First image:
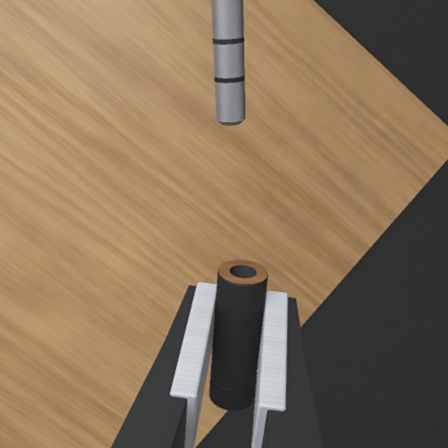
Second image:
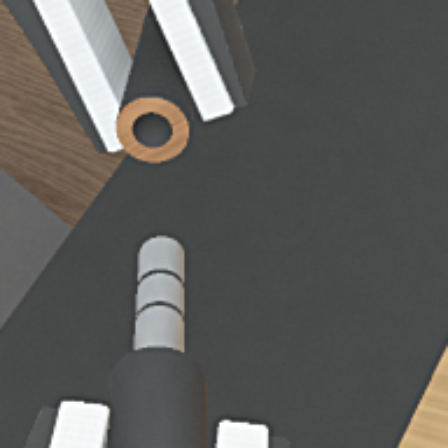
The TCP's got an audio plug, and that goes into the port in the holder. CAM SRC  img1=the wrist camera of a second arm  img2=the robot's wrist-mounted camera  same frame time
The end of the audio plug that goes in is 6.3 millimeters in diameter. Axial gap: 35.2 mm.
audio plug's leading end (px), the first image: [230, 122]
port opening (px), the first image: [243, 271]
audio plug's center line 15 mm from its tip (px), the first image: [228, 50]
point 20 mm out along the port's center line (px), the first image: [250, 193]
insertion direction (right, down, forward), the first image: [-0.05, 0.88, 0.47]
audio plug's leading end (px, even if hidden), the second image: [162, 252]
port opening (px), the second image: [152, 130]
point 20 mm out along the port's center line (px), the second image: [136, 197]
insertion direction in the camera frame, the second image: [0.16, -0.61, 0.77]
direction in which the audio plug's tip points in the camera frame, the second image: [0.06, -0.59, 0.81]
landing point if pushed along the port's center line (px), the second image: [187, 126]
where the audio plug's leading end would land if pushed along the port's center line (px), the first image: [220, 266]
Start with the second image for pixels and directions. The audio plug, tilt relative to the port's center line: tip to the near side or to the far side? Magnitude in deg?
3.1° to the far side
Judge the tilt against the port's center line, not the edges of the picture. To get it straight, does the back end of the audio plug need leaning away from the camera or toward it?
Away from the camera
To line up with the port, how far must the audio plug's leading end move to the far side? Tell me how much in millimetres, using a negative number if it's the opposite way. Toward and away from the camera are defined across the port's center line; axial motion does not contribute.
2
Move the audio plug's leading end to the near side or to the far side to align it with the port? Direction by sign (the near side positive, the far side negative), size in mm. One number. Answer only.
-2
